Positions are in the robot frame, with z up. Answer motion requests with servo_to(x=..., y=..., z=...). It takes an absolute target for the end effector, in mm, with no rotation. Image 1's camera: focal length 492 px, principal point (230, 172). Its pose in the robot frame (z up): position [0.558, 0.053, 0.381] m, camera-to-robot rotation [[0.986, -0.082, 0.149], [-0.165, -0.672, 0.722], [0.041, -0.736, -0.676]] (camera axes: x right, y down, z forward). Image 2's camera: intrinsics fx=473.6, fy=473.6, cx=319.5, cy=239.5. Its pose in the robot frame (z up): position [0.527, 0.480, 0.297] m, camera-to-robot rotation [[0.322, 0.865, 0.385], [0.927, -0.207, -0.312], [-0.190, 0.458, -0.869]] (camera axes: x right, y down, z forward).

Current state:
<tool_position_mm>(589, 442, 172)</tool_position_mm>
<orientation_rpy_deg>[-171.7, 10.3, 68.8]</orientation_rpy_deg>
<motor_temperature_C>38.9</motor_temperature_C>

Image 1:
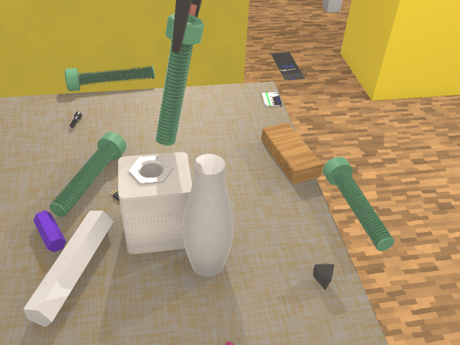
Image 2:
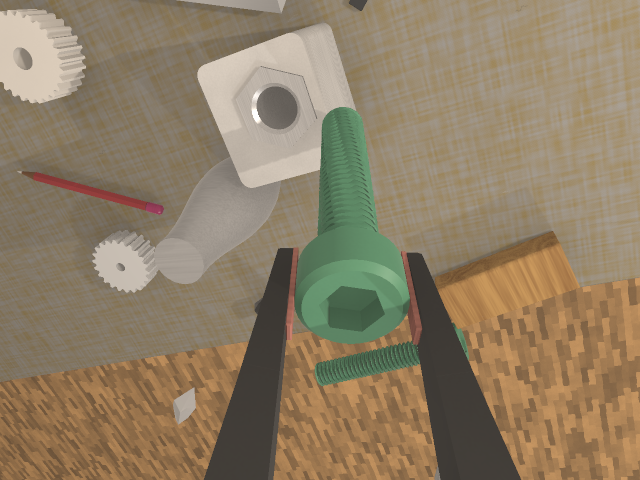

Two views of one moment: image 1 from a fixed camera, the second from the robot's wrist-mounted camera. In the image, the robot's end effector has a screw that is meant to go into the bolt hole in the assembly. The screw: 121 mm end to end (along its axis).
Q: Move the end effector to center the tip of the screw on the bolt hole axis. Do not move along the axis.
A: servo_to(x=573, y=411, z=172)
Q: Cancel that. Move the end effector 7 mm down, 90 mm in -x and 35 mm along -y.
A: servo_to(x=499, y=407, z=165)
